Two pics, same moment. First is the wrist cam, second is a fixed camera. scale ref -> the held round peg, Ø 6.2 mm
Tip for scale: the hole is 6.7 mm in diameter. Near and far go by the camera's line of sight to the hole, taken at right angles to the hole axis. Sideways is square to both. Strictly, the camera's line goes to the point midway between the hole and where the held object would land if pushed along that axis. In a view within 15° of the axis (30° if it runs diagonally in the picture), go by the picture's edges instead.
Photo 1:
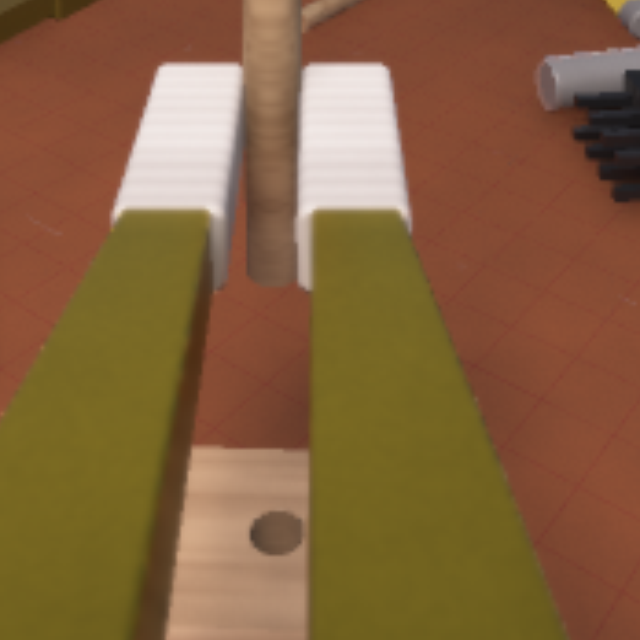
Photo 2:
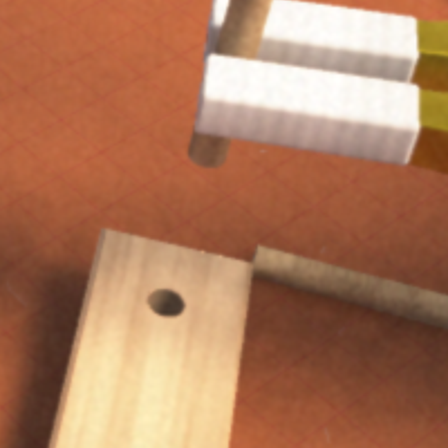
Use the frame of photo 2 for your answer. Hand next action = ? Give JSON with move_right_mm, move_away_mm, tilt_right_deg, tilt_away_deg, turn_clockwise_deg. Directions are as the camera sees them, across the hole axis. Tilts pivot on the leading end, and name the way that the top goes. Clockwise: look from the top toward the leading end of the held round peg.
{"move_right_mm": 0.1, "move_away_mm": 0.0, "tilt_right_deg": 0, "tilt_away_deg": 0, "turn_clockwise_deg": 0}
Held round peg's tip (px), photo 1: (273, 270)
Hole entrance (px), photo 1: (276, 531)
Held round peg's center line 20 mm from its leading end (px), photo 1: (272, 114)
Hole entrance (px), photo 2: (165, 302)
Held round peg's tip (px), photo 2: (206, 154)
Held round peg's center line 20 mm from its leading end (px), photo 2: (232, 63)
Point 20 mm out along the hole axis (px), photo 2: (187, 227)
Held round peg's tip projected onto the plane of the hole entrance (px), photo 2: (165, 302)
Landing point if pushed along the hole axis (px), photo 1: (276, 530)
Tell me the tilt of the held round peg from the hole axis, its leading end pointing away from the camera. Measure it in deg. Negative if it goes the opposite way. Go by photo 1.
0.1
